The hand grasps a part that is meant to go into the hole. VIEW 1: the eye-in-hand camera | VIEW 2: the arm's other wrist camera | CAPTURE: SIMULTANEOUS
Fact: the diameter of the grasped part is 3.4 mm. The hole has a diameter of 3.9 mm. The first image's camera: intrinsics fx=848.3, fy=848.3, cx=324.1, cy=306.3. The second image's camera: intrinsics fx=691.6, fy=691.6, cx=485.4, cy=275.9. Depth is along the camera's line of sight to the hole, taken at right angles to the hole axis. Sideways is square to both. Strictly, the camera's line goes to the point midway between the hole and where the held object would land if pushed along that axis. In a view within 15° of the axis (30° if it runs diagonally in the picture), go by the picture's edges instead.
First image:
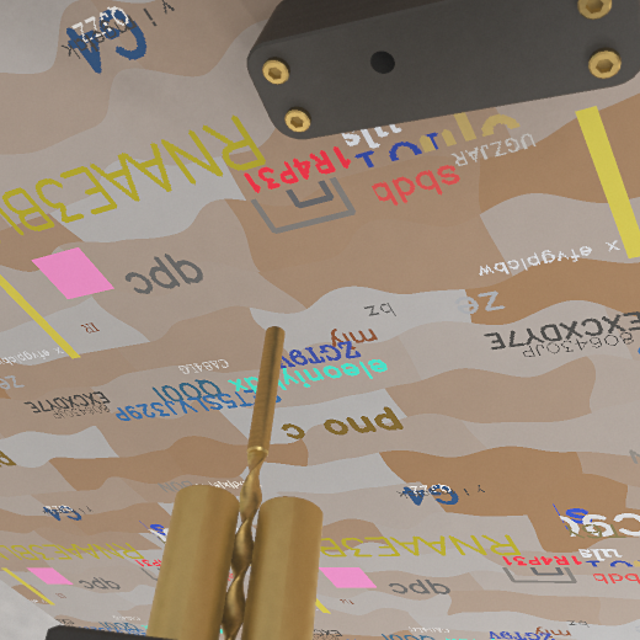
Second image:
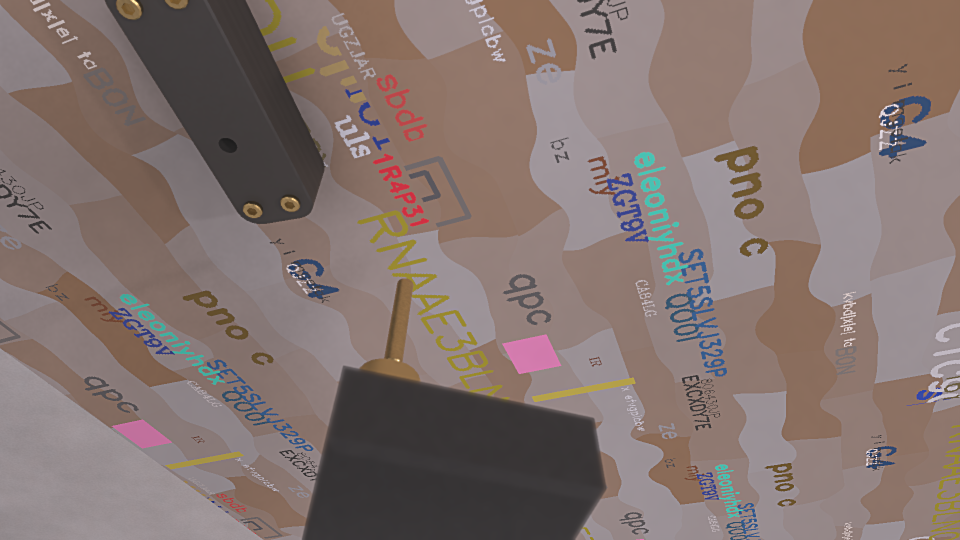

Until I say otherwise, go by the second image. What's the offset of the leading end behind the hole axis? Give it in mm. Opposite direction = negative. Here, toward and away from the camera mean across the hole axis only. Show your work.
The second image: leading end at [405, 283], hole at [227, 145]
The first image: leading end at [275, 331], hole at [382, 62]
Let g be the gap along the axis, d the offset away from the second image's camera, and s the offset to the right in the second image
s ≈ 43.1 mm
In the second image it looks 9.6 mm out along the axis: 0.65 g + 0.74 d - 0.16 s = 9.6
In the first image it looks -0.3 mm across the axis (right is positive): -1.0 d + 0.04 s = -0.3
Solving: g = 23.1 mm, d = 2.0 mm
So: 2.0
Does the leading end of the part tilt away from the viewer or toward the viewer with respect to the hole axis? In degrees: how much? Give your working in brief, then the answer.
Leading end at [405, 283]
20 mm back along its center line: [395, 347]
If it were straight, that would be at [394, 360]
The difference has a component of 11.7 px toward the viewer
At about 3.38 px/mm, that's 11.7 / 3.38 = 3.5 mm
Its back end leans asin(3.5 / 20) = 10° that way, so its leading end points away from the viewer
So: away, 10°
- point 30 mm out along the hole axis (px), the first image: [335, 184]
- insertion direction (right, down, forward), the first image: [0.25, -0.72, 0.65]
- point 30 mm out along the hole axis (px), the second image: [181, 240]
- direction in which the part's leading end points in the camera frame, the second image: [0.00, -0.58, 0.81]
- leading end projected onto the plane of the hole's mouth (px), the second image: [415, 212]
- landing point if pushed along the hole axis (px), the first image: [310, 243]
